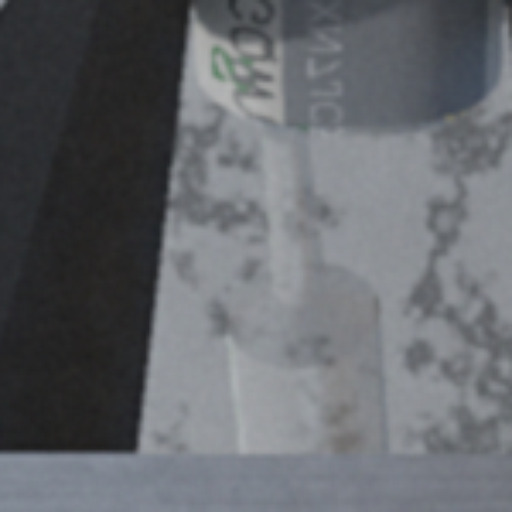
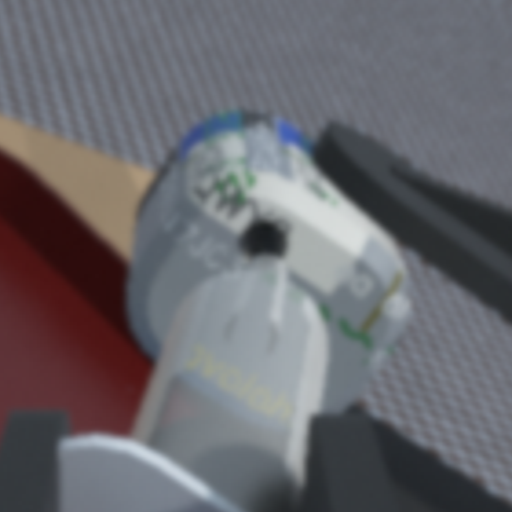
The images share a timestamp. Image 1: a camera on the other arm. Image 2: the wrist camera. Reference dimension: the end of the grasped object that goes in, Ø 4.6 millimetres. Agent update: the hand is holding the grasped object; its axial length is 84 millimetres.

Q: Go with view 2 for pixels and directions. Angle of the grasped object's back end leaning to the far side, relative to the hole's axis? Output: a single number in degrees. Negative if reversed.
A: -1
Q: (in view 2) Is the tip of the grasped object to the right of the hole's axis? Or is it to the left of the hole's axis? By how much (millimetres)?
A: 0.1 mm right
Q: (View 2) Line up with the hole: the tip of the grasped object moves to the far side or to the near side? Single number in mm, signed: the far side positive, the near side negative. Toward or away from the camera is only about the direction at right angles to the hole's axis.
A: -0.1
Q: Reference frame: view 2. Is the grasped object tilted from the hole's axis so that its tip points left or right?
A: Right
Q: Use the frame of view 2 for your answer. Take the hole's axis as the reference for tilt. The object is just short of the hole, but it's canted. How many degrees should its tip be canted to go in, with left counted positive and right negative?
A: +6°
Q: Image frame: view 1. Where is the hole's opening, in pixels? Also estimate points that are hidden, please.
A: (283, 30)
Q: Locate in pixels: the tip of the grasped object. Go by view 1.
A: (285, 128)
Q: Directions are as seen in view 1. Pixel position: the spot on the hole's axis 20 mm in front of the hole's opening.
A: (287, 239)
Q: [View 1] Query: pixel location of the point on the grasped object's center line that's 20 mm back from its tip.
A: (302, 313)
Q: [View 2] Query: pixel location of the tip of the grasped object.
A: (267, 273)
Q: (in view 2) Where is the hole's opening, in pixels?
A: (263, 244)
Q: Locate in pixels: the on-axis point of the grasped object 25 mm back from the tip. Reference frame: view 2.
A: (243, 367)
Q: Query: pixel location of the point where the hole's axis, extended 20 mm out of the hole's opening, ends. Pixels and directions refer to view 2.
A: (269, 311)
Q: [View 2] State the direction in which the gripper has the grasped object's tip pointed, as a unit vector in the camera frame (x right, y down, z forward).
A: [0.11, -0.44, 0.89]
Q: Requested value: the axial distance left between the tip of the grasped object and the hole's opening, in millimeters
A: 9.1
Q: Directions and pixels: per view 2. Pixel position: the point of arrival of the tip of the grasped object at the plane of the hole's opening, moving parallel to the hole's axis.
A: (264, 244)
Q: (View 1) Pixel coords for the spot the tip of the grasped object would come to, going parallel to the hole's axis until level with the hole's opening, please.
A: (283, 31)
